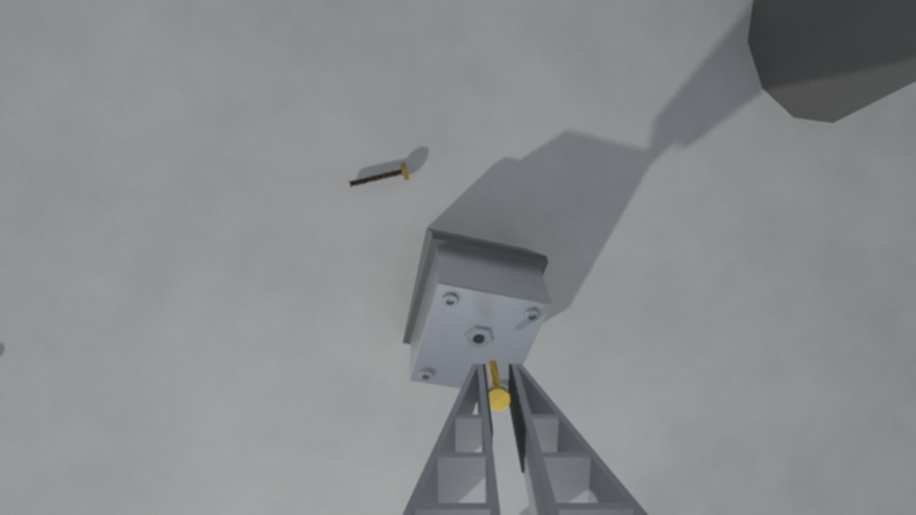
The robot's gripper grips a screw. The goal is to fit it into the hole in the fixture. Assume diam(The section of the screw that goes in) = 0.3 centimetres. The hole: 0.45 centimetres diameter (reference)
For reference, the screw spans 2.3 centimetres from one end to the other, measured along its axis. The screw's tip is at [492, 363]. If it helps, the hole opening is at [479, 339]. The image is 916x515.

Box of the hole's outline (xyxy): [472, 334, 485, 343]
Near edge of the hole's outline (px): [478, 334]
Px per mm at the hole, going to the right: 2.8
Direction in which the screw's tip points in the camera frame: [0.00, -0.25, 0.97]
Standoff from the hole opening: 11.1 mm
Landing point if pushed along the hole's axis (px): [489, 341]

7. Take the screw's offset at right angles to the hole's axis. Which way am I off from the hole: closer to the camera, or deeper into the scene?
Deeper into the scene.

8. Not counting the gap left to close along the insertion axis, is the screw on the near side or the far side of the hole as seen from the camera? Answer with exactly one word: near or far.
far

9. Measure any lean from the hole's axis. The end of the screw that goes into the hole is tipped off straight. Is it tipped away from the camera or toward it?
away

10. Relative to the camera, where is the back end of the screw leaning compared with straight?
Toward the camera
